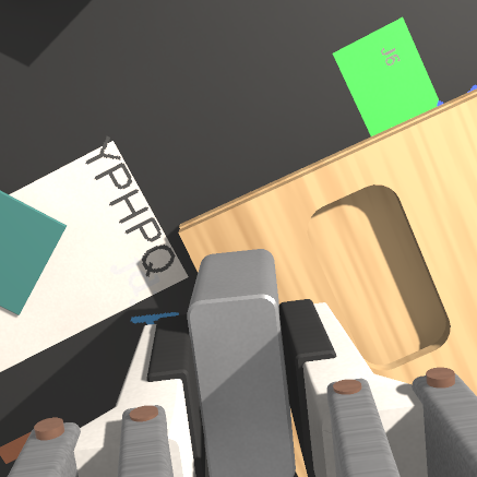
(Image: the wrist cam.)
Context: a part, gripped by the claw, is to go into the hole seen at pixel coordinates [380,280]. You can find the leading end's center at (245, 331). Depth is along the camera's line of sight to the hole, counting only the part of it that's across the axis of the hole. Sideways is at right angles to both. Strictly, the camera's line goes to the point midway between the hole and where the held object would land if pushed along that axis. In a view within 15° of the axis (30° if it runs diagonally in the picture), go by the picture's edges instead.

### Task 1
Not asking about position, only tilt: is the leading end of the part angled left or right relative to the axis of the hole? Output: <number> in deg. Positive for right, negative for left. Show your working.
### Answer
Leading end at (245, 331)
30 mm back along its center line: (243, 380)
If it were straight, that would be at (252, 379)
The difference has a component of 8.5 px left
At about 4.51 px/mm, that's 8.5 / 4.51 = 1.9 mm
Its tail end leans asin(1.9 / 30) = 4° that way, so its leading end points right
Final answer: 4

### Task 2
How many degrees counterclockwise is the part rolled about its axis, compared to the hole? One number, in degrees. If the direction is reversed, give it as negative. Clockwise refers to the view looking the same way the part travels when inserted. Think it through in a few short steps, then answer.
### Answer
Across its leading end, its midline runs from (211, 334) to (279, 327)
Matched to the hole, that would run from (214, 344) to (276, 318)
So it's rolled about 18° clockwise
Final answer: -18

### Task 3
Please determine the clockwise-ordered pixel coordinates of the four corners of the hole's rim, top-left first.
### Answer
(299, 217), (390, 175), (457, 340), (371, 378)

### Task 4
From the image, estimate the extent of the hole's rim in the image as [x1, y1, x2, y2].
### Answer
[299, 175, 457, 378]

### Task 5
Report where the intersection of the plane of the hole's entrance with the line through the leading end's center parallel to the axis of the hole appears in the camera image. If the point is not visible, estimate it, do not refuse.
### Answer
(243, 319)
